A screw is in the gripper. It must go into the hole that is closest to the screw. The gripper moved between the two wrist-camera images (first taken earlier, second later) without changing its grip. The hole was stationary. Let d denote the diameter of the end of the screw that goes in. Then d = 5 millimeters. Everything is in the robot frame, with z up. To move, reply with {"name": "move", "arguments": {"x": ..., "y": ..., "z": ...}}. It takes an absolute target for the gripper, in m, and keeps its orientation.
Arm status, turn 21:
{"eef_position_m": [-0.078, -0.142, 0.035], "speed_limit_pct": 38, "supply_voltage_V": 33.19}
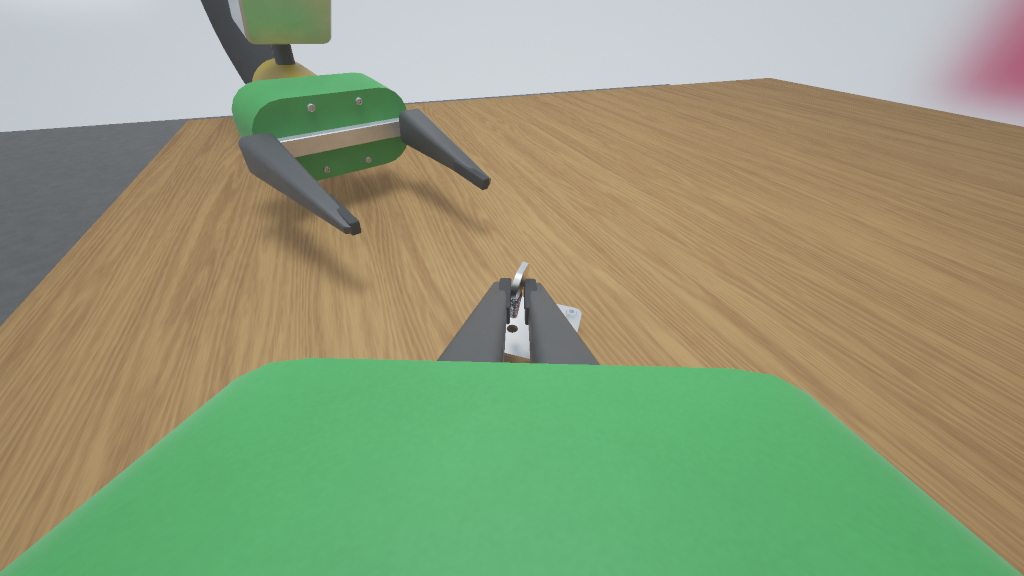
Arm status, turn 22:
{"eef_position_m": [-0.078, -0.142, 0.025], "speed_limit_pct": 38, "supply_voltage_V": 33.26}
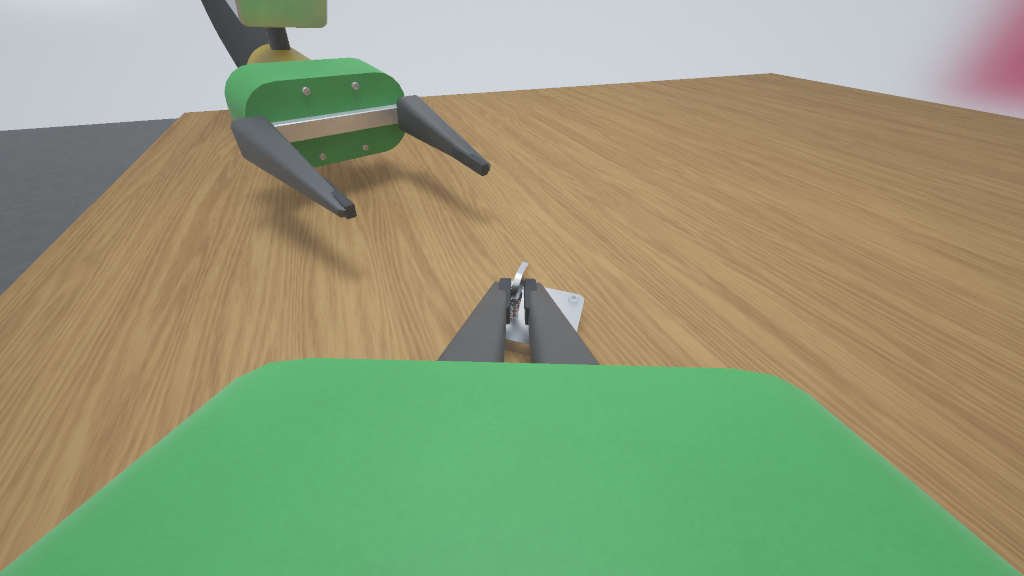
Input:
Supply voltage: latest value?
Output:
33.26 V
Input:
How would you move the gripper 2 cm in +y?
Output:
{"name": "move", "arguments": {"x": -0.078, "y": -0.122, "z": 0.025}}
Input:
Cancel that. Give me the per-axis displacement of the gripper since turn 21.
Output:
[0.000, 0.000, -0.010]
